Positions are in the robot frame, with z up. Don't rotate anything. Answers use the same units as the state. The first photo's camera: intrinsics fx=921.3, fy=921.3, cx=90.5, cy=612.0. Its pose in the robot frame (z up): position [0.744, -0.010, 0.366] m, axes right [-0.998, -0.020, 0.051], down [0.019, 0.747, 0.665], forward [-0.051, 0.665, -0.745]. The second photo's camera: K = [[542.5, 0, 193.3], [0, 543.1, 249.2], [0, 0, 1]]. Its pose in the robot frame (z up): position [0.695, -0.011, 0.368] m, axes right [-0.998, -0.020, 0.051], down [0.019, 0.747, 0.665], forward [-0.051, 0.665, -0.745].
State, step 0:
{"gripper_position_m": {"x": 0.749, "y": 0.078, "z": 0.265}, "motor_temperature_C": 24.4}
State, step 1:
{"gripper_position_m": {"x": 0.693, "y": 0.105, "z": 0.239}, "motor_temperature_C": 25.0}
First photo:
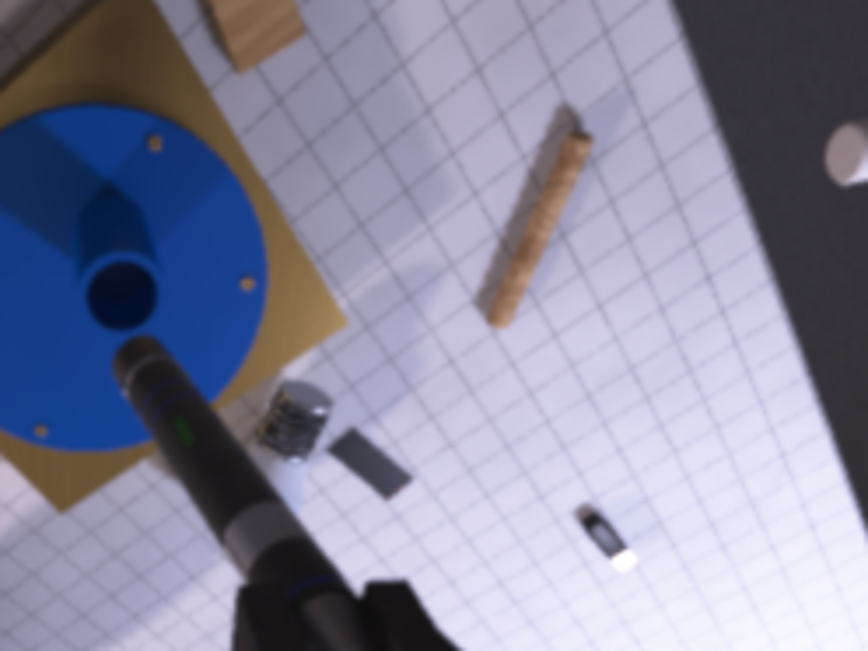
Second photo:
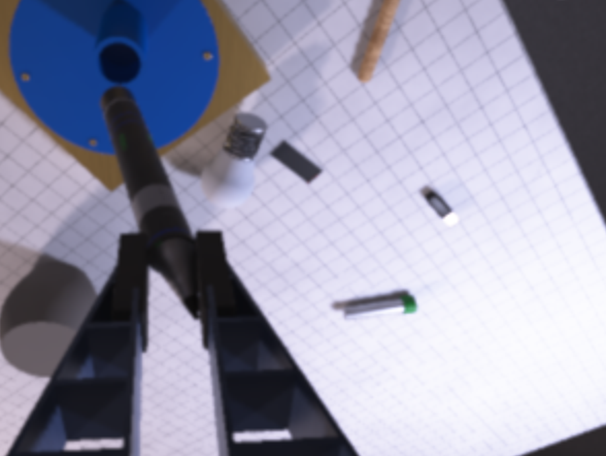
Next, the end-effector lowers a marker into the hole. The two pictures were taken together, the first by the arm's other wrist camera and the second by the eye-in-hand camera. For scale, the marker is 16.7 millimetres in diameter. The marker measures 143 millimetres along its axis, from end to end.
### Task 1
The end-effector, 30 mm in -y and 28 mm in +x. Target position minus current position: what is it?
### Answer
{"x": 0.028, "y": -0.030, "z": 0.000}
